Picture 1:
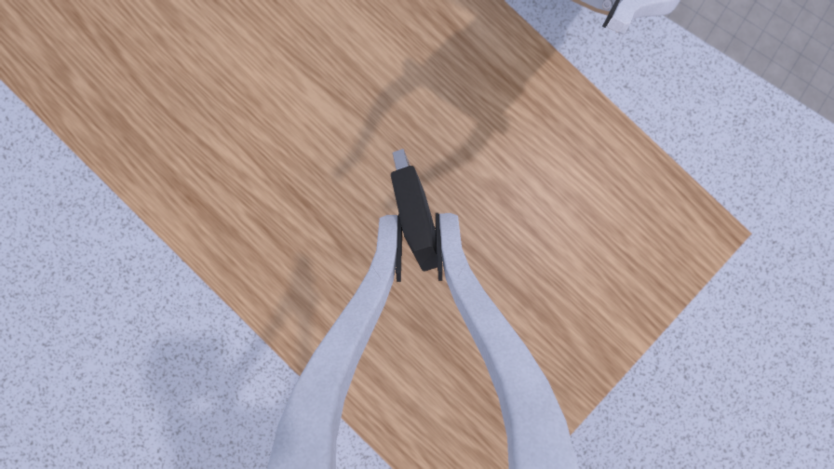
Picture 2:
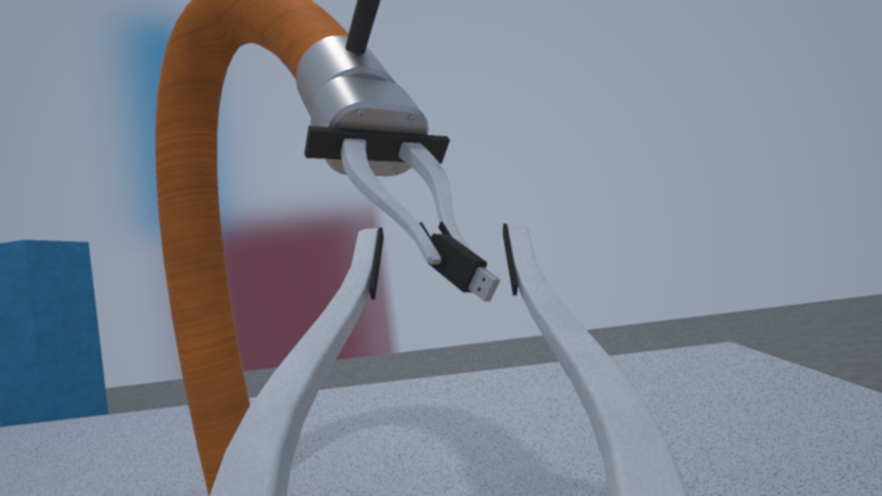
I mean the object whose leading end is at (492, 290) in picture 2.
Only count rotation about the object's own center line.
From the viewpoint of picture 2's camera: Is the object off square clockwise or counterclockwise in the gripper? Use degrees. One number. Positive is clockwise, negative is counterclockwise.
+14
